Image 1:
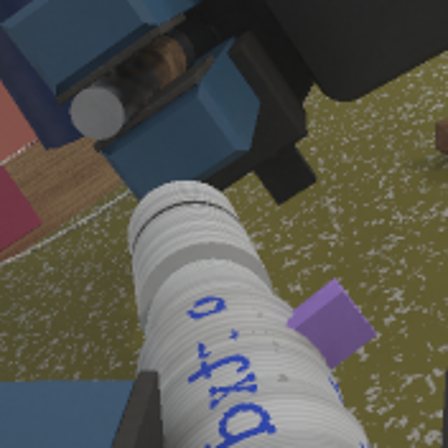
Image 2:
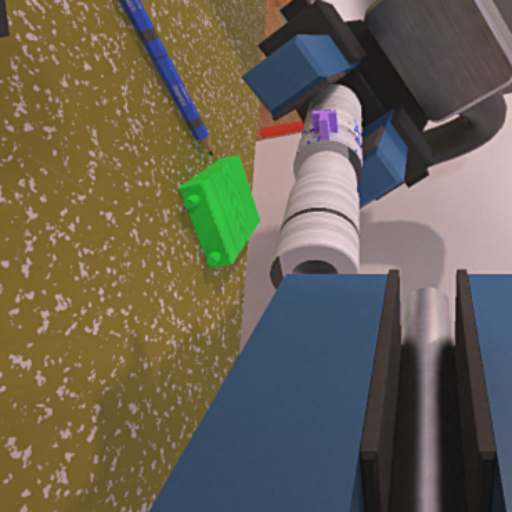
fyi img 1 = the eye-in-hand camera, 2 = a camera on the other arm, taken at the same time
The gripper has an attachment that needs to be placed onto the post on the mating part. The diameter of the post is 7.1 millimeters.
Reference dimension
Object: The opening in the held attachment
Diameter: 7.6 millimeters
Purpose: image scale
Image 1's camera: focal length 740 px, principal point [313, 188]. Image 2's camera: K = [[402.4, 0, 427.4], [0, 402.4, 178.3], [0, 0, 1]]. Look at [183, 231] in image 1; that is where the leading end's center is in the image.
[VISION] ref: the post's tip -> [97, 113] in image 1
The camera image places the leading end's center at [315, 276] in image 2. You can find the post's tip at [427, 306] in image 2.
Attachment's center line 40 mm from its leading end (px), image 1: [238, 403]
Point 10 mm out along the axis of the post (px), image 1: [76, 131]
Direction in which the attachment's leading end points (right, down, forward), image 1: [-0.27, -0.30, 0.91]
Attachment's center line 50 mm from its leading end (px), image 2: [331, 140]
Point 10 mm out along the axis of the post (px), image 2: [427, 270]
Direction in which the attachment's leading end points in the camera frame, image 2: [0.14, 0.53, -0.84]
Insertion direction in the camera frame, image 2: [0.00, 0.35, -0.94]
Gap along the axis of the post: 5.7 mm
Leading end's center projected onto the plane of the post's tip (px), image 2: [305, 298]
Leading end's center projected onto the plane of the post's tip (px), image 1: [189, 216]
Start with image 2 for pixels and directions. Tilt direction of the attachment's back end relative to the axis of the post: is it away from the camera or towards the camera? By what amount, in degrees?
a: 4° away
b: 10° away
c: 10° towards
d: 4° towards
c
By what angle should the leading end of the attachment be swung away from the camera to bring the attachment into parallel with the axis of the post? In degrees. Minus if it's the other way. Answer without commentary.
-10
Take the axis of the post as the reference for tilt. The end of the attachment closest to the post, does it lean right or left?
It leans right.
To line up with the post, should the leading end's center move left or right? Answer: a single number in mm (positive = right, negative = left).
18.4
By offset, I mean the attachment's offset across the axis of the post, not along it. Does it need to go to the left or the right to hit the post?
right
